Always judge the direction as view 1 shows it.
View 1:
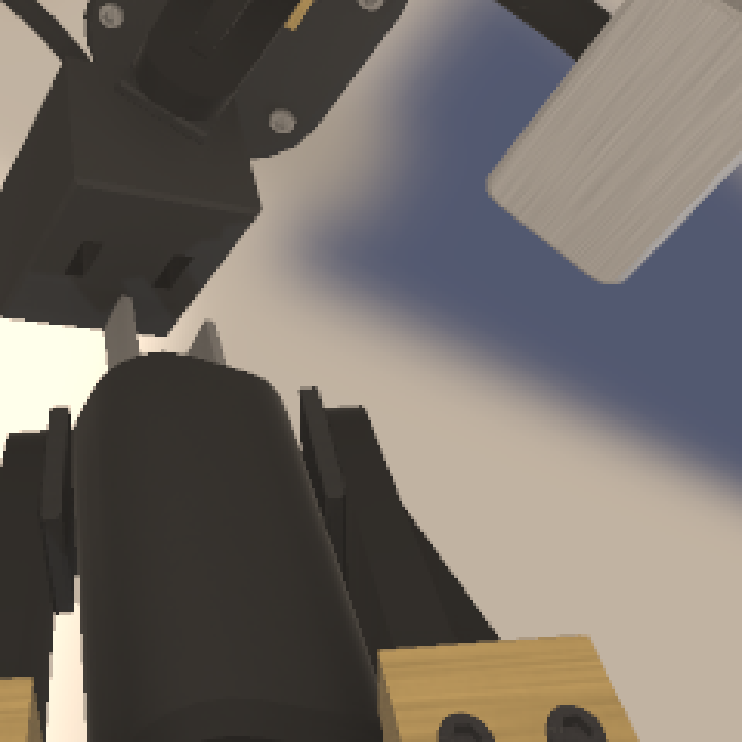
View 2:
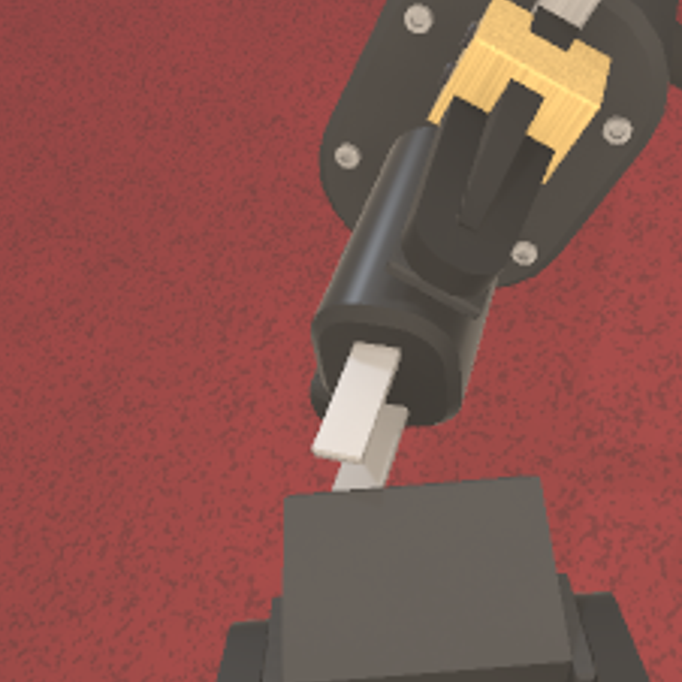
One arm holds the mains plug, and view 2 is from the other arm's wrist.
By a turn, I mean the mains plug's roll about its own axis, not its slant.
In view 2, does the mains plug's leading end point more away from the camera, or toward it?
toward
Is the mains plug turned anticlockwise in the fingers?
no
